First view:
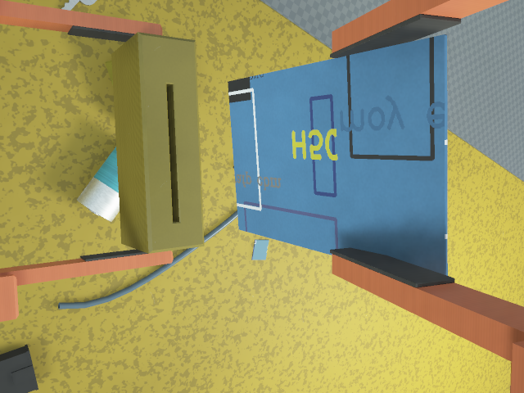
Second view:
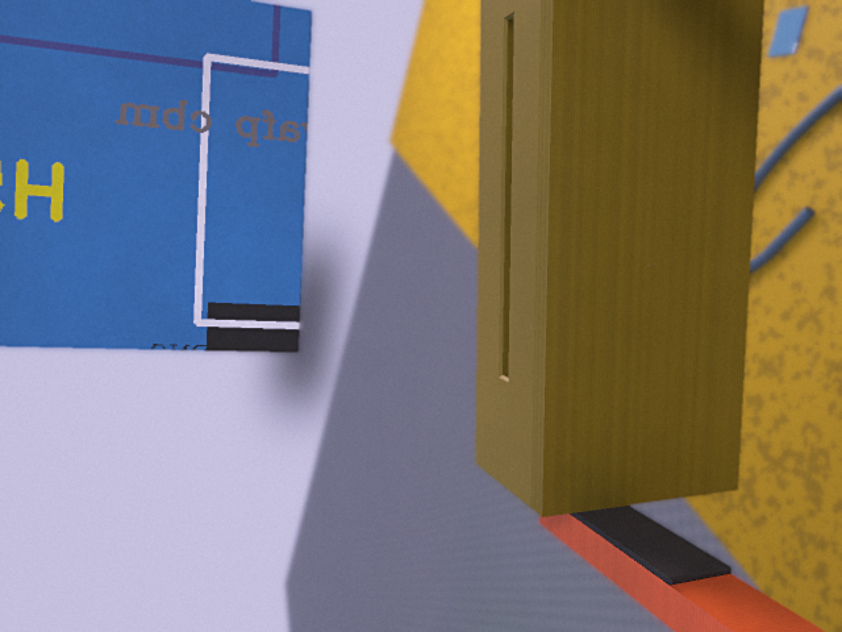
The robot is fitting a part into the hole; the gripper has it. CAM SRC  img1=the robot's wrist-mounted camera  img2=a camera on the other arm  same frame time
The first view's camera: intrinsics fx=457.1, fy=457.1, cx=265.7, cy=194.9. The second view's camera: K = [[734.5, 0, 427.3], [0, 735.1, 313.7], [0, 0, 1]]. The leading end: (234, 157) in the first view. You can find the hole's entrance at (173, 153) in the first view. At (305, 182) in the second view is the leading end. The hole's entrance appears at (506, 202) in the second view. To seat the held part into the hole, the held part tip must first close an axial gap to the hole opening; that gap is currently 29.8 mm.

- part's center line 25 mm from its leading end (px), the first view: (275, 158)
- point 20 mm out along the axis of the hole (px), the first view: (194, 150)
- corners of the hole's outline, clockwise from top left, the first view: (166, 83), (173, 84), (179, 221), (173, 222)
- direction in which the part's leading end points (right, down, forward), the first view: [-0.59, -0.09, 0.81]
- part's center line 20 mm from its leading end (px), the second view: (172, 170)
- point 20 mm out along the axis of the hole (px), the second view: (383, 200)
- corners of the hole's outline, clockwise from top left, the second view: (504, 20), (512, 15), (507, 378), (499, 375)
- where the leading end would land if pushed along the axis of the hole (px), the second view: (479, 186)
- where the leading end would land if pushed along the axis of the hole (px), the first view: (198, 160)
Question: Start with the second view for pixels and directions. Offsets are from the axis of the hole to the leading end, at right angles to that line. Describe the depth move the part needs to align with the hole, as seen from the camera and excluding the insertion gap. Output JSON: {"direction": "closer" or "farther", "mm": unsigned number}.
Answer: {"direction": "closer", "mm": 11.1}
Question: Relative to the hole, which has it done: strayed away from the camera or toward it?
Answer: away
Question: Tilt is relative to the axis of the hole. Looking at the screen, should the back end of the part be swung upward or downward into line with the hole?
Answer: downward
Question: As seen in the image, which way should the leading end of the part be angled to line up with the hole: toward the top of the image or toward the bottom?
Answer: top
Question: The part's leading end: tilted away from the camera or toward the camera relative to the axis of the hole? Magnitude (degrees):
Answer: toward, 2°
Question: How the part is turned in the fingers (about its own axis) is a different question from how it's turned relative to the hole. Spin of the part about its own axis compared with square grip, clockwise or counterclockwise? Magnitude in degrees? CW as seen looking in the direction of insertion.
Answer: counterclockwise, 5°
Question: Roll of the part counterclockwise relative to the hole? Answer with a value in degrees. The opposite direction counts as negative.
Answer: 5
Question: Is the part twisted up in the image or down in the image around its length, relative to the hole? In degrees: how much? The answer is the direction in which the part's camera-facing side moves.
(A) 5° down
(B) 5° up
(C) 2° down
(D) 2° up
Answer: B
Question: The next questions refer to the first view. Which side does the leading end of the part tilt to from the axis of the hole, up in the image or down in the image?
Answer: up
